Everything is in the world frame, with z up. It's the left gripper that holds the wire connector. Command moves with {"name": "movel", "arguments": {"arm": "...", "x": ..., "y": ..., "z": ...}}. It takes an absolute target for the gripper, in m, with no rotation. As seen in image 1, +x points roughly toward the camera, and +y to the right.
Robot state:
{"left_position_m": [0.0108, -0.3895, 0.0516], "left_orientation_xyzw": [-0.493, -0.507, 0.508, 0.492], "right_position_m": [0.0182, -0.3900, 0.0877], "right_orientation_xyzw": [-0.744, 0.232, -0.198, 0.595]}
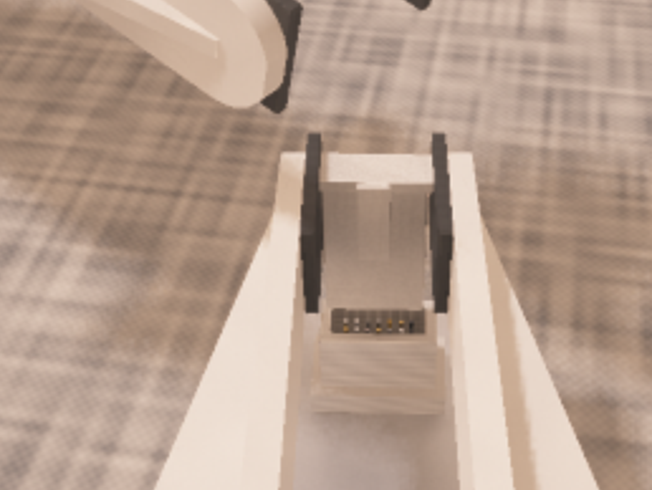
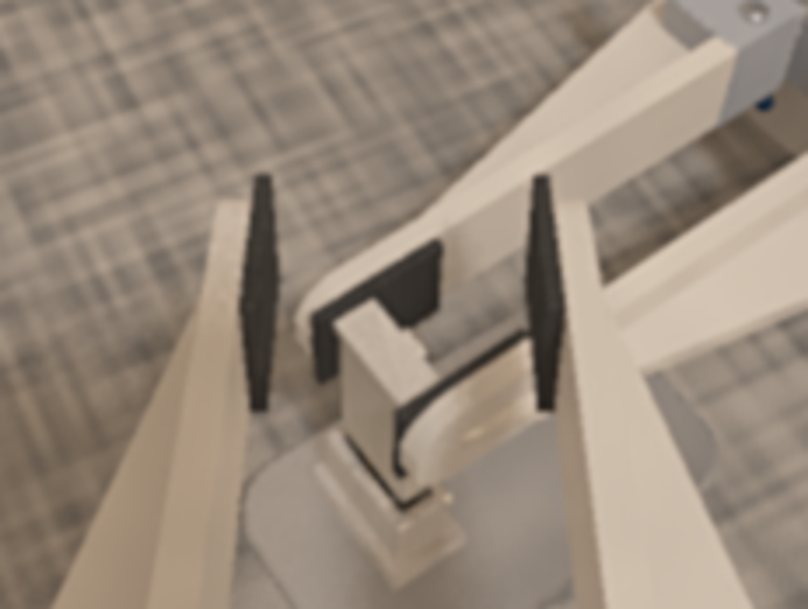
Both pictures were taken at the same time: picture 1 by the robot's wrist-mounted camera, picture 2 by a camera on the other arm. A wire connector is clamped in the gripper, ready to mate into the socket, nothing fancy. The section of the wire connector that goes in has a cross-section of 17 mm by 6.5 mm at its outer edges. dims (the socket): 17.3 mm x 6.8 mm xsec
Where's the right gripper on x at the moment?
0.0182
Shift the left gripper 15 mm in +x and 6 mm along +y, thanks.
{"name": "movel", "arguments": {"arm": "left", "x": 0.0258, "y": -0.3835, "z": 0.0516}}
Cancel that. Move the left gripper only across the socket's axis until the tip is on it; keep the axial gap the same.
{"name": "movel", "arguments": {"arm": "left", "x": 0.0113, "y": -0.3888, "z": 0.0516}}
